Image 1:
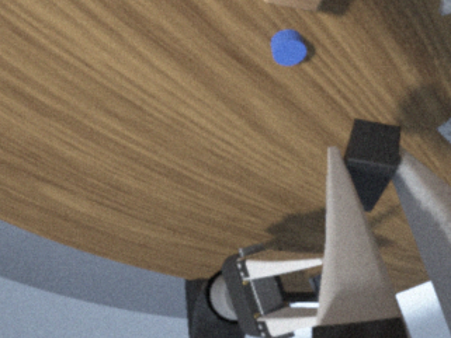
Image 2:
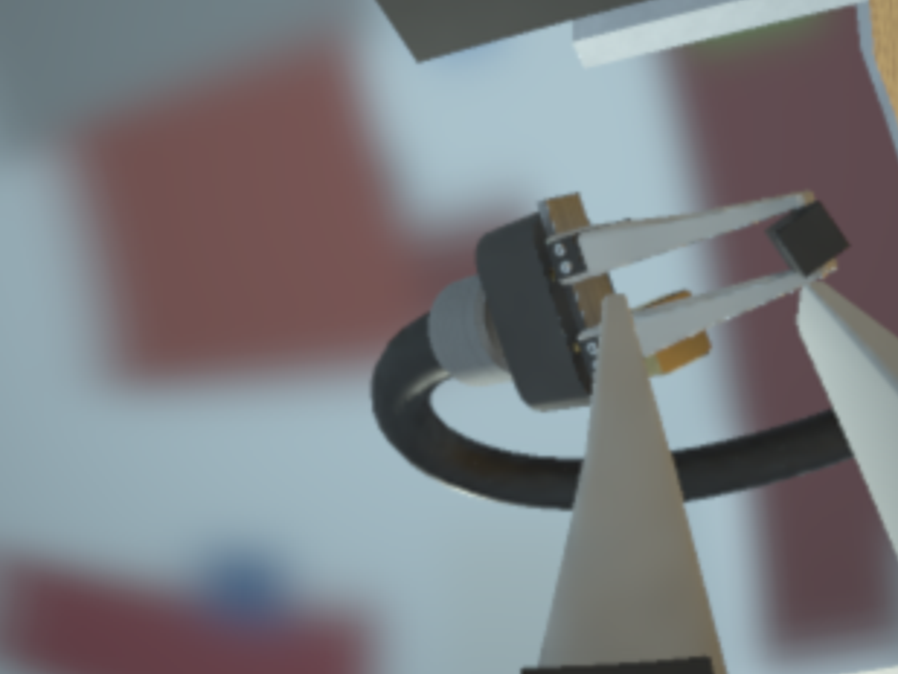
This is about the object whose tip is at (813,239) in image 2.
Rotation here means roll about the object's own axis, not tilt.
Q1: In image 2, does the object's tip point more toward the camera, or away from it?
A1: Toward

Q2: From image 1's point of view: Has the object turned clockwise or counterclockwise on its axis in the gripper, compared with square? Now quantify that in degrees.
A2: 15° clockwise

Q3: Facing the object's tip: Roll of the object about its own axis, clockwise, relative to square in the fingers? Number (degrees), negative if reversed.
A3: -15

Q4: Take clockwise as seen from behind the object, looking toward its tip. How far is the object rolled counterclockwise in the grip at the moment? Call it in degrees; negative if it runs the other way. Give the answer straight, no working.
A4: -15
